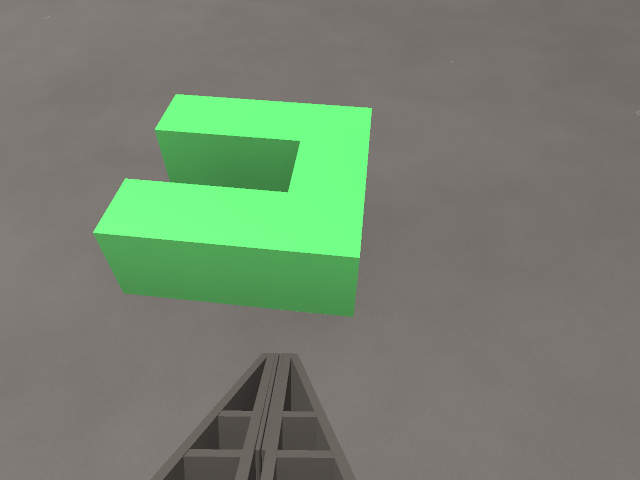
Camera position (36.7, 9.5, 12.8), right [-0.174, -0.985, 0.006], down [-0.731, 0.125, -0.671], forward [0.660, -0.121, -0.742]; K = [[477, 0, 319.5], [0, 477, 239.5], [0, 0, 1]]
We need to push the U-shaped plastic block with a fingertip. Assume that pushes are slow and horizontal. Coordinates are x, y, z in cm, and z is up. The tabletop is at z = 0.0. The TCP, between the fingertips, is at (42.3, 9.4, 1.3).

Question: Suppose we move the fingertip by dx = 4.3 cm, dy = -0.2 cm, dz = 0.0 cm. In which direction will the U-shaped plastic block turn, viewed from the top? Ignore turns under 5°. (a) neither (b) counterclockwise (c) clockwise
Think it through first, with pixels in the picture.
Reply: The push goes from (279, 380) to (270, 254).
In the picture, it goes mostly up.
The center of mass is at (266, 195).
The push's line passes through the center of mass.
Pushing up, through the center of mass, slides it with almost no turn.
Answer: a

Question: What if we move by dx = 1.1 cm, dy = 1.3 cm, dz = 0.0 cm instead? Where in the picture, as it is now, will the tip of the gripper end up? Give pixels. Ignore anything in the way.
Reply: (226, 350)

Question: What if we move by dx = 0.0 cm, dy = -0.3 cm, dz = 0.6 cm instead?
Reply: (292, 367)

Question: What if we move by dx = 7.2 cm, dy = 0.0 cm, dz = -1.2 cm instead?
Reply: (259, 218)

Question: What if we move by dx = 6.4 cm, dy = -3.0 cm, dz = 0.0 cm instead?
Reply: (341, 198)
